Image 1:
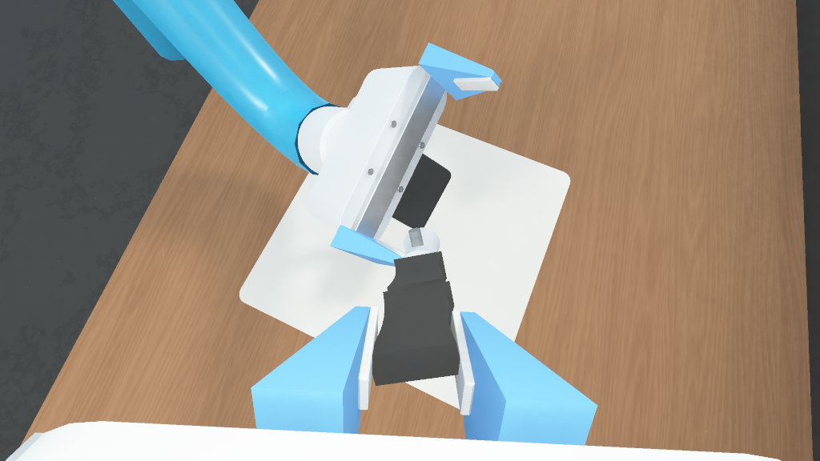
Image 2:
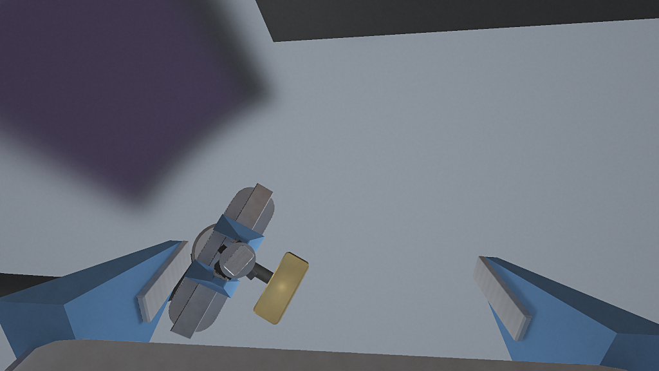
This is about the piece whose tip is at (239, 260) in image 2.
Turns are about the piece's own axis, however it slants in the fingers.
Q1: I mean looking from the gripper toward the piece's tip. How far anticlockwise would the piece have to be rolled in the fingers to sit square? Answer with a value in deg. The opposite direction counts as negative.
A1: -15
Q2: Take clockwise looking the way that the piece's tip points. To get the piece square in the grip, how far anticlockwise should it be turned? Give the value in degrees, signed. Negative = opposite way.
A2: -15
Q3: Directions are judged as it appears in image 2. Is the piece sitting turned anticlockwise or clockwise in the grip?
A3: clockwise
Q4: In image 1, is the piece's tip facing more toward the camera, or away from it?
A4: away
